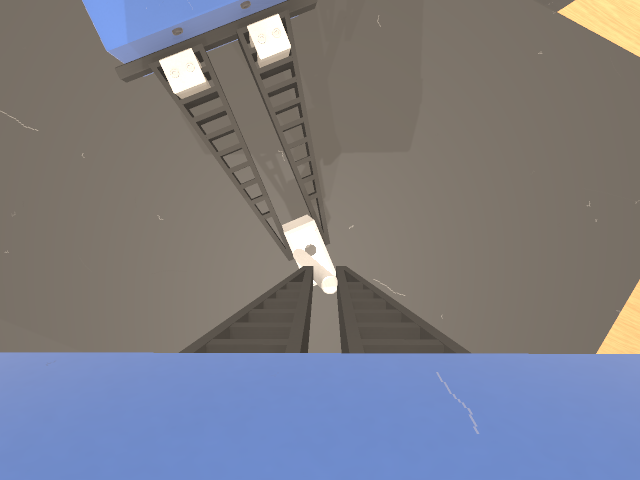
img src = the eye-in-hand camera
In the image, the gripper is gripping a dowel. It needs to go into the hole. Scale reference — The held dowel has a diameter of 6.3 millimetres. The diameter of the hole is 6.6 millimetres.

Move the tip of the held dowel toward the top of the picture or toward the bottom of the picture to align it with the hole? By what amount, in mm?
0.6 mm down
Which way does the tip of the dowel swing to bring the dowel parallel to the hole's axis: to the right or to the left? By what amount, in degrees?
5° right
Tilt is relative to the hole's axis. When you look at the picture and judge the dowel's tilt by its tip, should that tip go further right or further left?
The tip should go further right.
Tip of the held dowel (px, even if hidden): (299, 254)
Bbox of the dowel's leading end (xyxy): [293, 249, 304, 259]
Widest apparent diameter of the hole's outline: 12 px
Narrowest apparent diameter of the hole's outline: 12 px
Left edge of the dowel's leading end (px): (293, 254)
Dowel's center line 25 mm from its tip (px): (307, 262)
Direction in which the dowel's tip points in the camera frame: [-0.20, -0.11, 0.97]
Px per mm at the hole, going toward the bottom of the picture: 1.8
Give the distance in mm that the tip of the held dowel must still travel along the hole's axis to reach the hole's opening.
Can't tell exactly when looking along the axis: roughly 13 to 37 mm. A look from the side would settle it.
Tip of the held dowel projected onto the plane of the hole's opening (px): (297, 249)
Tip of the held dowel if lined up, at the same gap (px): (313, 255)
